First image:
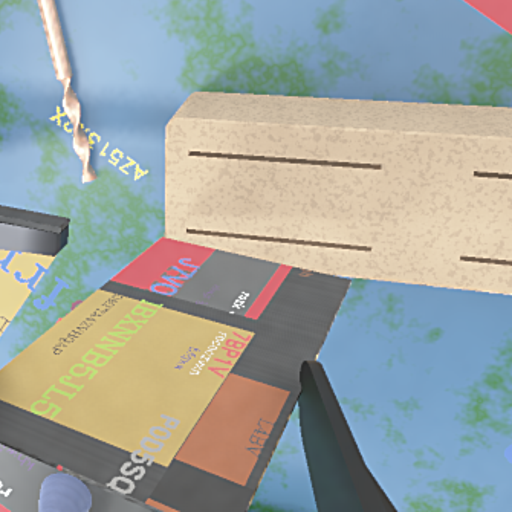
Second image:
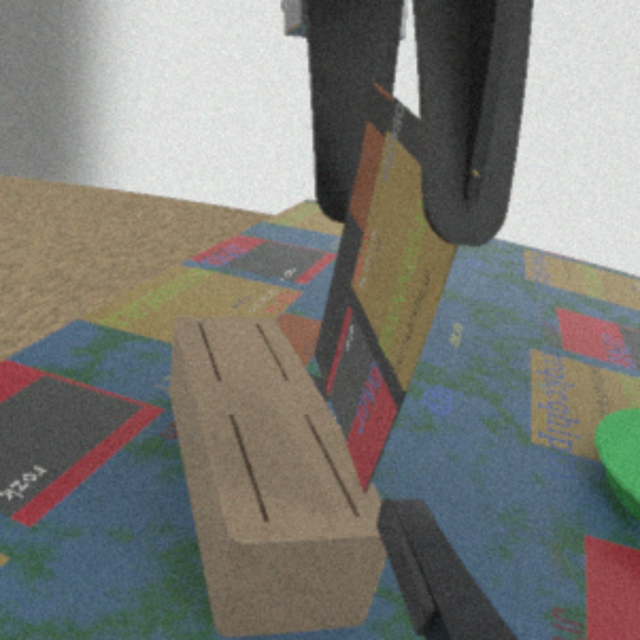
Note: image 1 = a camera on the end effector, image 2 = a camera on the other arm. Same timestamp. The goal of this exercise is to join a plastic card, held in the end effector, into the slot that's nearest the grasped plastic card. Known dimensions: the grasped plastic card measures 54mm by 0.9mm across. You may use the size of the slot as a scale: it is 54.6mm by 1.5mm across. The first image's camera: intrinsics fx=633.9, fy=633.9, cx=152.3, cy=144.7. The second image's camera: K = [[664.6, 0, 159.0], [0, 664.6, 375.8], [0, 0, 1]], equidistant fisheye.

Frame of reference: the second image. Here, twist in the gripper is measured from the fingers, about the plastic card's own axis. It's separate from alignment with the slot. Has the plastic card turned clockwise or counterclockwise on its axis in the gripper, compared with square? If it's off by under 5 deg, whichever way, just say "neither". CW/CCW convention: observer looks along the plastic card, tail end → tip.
neither

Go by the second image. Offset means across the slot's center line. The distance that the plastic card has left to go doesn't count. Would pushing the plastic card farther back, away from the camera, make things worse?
No

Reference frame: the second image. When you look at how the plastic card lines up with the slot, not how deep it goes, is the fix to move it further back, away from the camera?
Yes

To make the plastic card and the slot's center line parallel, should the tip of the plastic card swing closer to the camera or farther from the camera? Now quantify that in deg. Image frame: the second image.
closer, 14 deg

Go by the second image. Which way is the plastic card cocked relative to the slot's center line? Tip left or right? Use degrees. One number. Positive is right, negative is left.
-5

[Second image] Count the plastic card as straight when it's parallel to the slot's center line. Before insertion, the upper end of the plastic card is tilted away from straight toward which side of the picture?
Right
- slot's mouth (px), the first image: (276, 239)
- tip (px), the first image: (250, 258)
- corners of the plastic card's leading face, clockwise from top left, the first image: (166, 237), (346, 278), (346, 281), (166, 240)
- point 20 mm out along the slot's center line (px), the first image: (273, 271)
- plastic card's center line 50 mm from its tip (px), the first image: (170, 354)
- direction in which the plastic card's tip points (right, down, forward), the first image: [0.46, -0.25, 0.85]
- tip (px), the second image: (338, 417)
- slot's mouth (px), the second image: (329, 460)
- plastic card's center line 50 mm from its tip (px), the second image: (382, 263)
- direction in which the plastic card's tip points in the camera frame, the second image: [-0.04, 0.75, 0.67]
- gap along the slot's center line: 18.7 mm
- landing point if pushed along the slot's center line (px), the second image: (326, 472)
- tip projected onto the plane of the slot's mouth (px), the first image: (255, 229)

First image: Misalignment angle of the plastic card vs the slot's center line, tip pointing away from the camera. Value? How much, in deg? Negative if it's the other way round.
0
